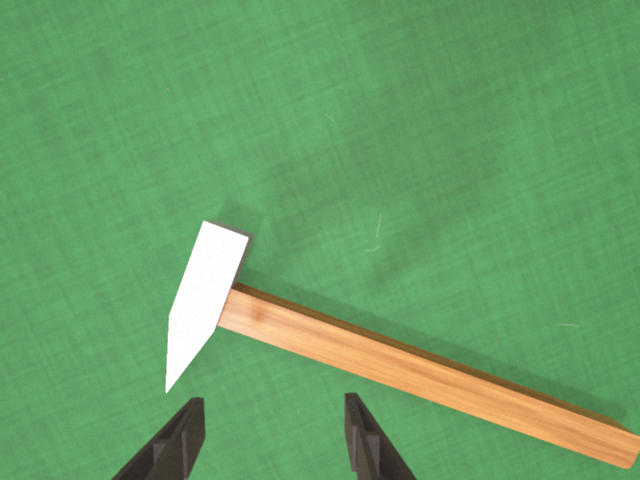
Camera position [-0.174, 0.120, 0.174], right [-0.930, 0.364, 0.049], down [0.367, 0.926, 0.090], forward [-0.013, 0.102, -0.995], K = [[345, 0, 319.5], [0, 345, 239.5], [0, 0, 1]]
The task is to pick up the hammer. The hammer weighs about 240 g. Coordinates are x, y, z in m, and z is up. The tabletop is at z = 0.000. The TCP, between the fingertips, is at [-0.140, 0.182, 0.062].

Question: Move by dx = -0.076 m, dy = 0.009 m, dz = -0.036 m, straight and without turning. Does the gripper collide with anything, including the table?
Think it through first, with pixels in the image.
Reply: Path of the gripper's tip: [275, 415] to [447, 322]
Height above the table: 0.062 m to 0.026 m
Nothing is in the way.
Answer: No.
